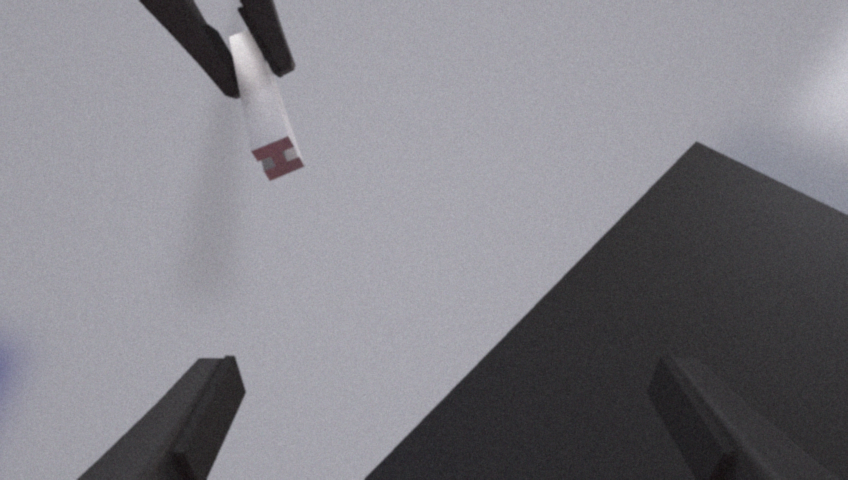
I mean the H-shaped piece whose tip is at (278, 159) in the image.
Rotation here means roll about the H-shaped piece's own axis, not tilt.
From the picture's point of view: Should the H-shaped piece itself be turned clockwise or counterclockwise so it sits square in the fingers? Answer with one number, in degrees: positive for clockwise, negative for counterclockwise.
-5
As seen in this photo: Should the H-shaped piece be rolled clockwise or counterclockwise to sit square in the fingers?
counterclockwise
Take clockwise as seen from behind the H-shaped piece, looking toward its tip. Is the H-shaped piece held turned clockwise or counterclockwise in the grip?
counterclockwise
